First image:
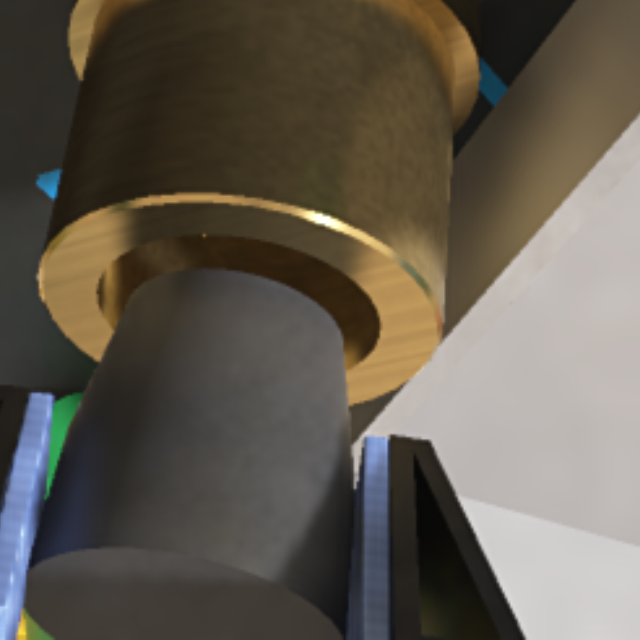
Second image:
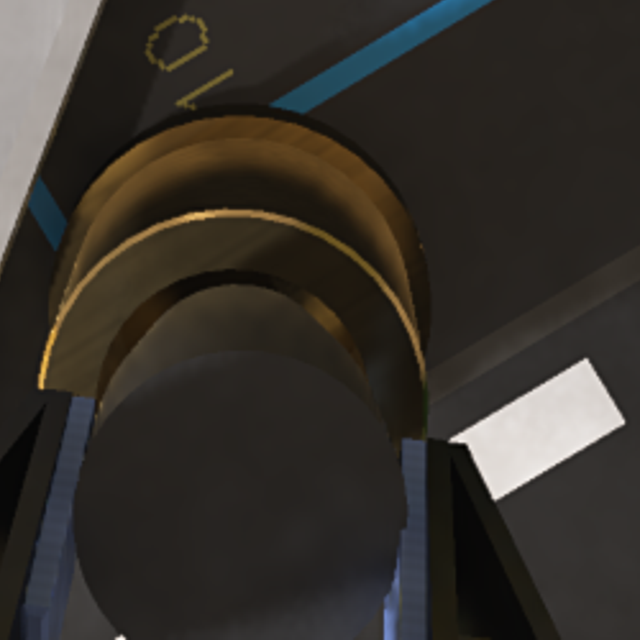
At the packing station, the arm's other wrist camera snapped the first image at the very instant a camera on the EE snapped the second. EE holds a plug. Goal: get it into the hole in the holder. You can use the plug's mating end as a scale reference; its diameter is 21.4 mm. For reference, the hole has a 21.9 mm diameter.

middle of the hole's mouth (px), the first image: (237, 313)
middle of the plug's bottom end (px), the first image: (234, 329)
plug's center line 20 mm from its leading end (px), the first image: (186, 593)
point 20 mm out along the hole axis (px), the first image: (201, 580)
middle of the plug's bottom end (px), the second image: (236, 390)
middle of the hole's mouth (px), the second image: (233, 406)
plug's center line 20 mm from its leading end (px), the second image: (240, 503)
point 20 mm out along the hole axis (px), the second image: (225, 520)
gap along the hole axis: 0 mm
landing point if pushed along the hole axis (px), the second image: (236, 388)
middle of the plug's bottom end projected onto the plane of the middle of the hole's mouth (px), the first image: (234, 323)
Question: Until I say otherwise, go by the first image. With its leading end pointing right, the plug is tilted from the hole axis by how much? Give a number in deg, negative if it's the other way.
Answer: 2.2
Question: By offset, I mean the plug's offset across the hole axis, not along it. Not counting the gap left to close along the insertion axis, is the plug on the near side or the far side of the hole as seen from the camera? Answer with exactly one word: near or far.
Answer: far
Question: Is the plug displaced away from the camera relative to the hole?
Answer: Yes
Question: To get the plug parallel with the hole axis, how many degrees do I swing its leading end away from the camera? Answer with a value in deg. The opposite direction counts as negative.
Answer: 0.0
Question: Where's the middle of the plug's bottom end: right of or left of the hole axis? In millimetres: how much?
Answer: 0 mm
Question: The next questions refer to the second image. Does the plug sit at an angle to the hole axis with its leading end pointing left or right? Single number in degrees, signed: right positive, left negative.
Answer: -2.2
